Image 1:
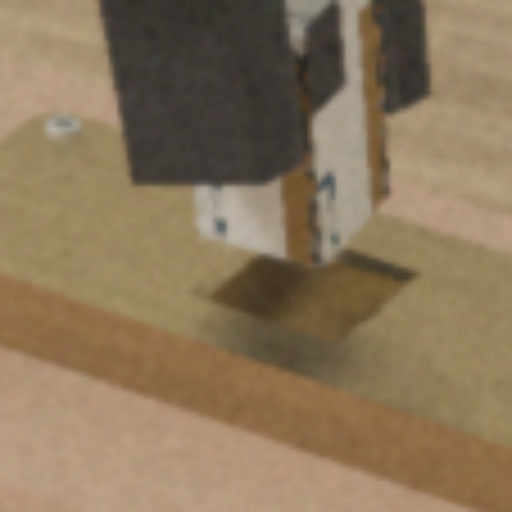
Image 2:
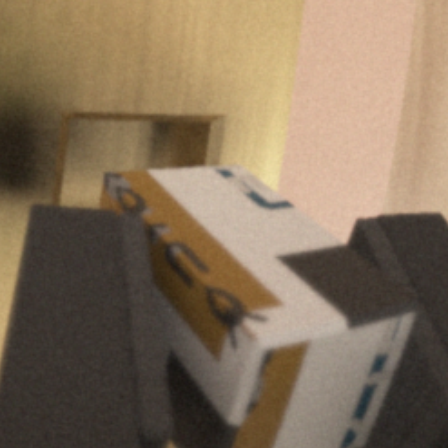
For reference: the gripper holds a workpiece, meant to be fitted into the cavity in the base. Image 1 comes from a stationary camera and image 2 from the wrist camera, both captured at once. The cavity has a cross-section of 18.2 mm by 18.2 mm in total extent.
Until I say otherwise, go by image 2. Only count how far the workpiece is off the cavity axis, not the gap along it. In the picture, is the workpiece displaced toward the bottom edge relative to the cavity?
Yes

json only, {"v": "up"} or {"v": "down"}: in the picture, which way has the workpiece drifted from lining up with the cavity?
{"v": "down"}

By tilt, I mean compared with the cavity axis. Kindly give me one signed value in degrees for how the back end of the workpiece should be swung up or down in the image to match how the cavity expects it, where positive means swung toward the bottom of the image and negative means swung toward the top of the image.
-5.1°

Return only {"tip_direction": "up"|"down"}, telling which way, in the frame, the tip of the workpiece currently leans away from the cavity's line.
{"tip_direction": "up"}

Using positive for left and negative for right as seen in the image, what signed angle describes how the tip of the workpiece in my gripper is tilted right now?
7.4°
